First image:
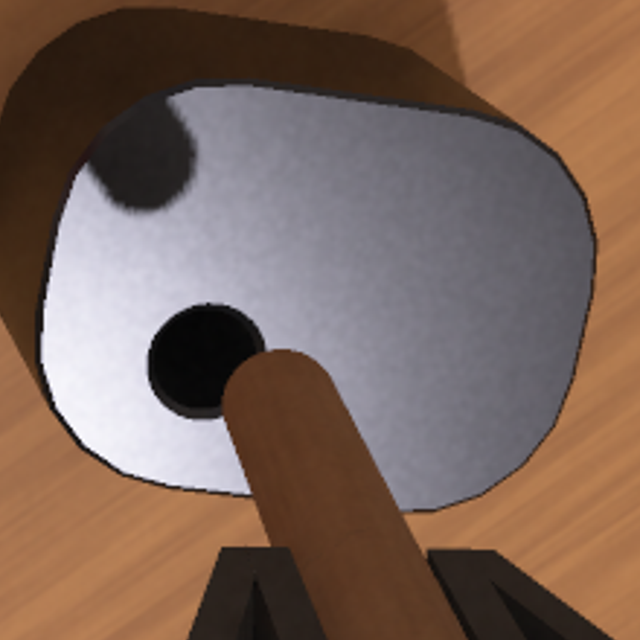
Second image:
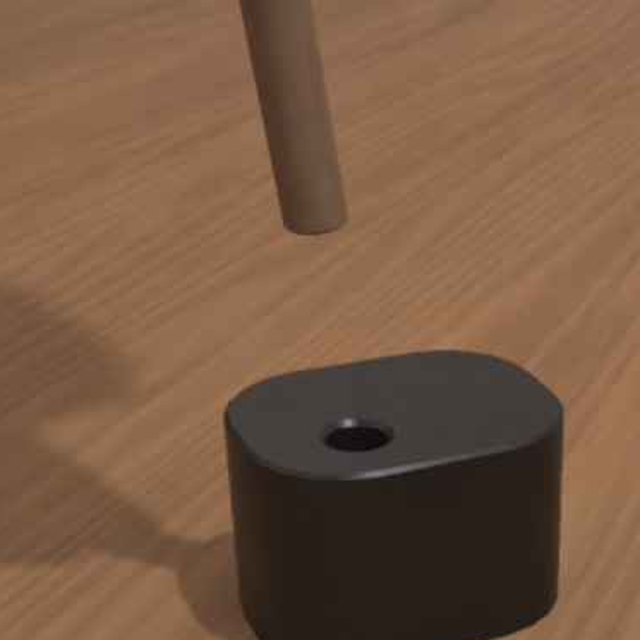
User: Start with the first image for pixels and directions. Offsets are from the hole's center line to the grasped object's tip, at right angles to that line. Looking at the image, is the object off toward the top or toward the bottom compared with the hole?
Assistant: It's off toward the top of the image.

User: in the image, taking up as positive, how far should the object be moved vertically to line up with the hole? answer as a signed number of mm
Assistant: -5 mm

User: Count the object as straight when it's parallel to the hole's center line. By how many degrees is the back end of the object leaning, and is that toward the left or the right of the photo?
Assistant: 7°, toward the left.

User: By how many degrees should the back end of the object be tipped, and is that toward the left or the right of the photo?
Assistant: 7°, toward the right.

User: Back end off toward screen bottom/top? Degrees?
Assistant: Toward screen top, 2°

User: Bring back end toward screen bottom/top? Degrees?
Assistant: Toward screen bottom, 2°

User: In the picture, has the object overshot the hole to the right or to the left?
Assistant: It has overshot to the left.

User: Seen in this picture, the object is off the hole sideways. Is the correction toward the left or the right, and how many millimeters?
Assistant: Toward the right, 1 mm

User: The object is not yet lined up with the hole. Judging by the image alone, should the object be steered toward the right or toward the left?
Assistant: Toward the right
